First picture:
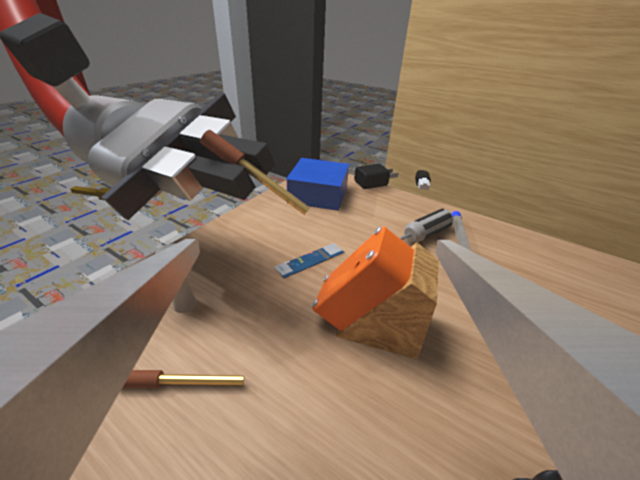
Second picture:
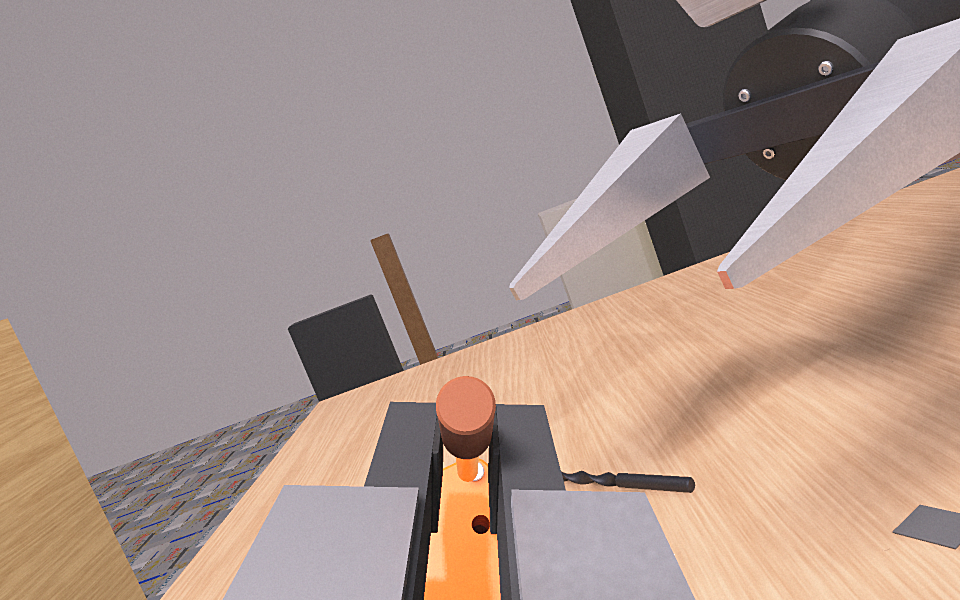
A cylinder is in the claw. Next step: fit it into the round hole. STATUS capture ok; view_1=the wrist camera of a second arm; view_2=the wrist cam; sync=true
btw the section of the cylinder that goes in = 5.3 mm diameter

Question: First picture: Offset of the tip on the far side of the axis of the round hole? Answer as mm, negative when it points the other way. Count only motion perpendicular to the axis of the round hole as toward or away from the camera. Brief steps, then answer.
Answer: Tip at [307, 211], round hole at [357, 265]
Gap along the axis ≈ 43.7 mm
Pushed straight in, it lands at [365, 256]
Its miss has a component of 1.7 px towards the camera
Scale that way ≈ 0.43 px/mm
Offset = 1.7 / 0.43 = 4.0 mm
Answer: -4.0

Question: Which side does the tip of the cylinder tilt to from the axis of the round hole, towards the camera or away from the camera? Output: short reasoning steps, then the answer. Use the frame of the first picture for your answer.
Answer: If it were straight, the cylinder would be seen about 88° from end-on
It's seen about 91° from end-on
Its rear end leans 91 - 88 = 3° away from the camera, so its tip points towards the camera
Answer: Towards

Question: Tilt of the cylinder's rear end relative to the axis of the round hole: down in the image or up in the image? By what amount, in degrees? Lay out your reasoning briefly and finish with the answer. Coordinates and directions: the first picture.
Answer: Tip at [307, 211]
50 mm back along its center line: [236, 159]
If it were straight, that would be at [236, 156]
The difference has a component of 1.8 px down in the image
At about 1.77 px/mm, that's 1.8 / 1.77 = 1.0 mm
Its rear end leans asin(1.0 / 50) = 1° that way, so its tip points up in the image
Answer: Down, 1°

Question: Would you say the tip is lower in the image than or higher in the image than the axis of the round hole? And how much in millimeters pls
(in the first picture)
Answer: Higher, 7.1 mm
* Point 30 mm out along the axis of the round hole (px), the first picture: [318, 235]
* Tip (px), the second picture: [467, 471]
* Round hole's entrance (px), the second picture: [480, 524]
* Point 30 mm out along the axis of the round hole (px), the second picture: [483, 507]
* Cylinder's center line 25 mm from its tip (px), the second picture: [467, 454]
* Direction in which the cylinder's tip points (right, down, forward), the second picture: [-0.01, 0.38, 0.93]
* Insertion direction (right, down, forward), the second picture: [-0.02, 0.44, 0.90]
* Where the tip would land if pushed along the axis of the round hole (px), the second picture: [466, 501]
